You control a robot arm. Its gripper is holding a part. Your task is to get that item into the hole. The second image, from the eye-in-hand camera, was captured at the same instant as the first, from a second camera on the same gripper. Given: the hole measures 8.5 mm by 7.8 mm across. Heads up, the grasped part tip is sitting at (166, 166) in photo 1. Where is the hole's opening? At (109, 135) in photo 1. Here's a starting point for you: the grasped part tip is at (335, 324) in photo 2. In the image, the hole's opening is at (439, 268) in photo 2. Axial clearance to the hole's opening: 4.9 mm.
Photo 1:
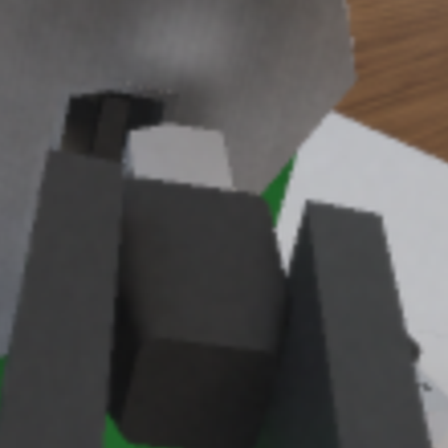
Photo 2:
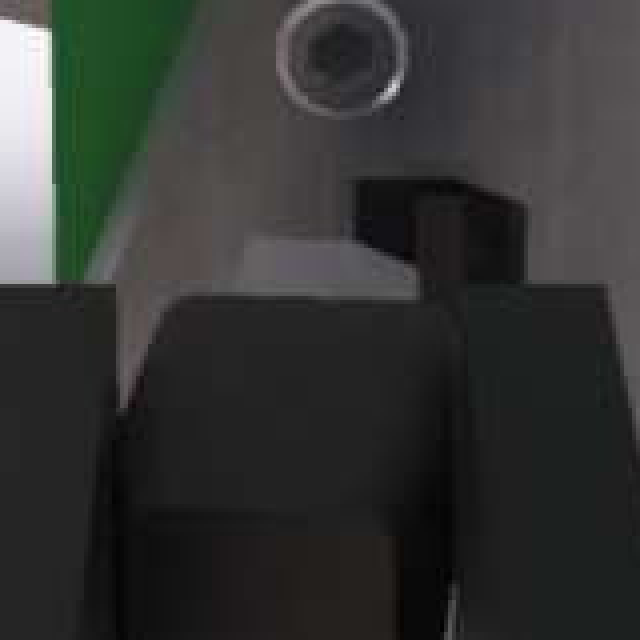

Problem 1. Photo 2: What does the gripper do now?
Tilt the part's back end 6 deg right, pivoting on its leading end. Shift the part 4.9 mm right and 0.6 mm closer to the camera. Then push it straight in.
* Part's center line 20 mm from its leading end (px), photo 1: (186, 308)
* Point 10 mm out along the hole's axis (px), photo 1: (101, 199)
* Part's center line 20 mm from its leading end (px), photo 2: (289, 507)
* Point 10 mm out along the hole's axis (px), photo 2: (450, 339)
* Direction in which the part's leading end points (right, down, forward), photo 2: [0.10, -0.31, 0.95]
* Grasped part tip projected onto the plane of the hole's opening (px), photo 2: (333, 290)
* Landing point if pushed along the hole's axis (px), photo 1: (168, 136)

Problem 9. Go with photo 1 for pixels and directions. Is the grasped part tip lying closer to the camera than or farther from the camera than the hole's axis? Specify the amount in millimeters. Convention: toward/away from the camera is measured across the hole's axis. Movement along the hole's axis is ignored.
0.5 mm closer
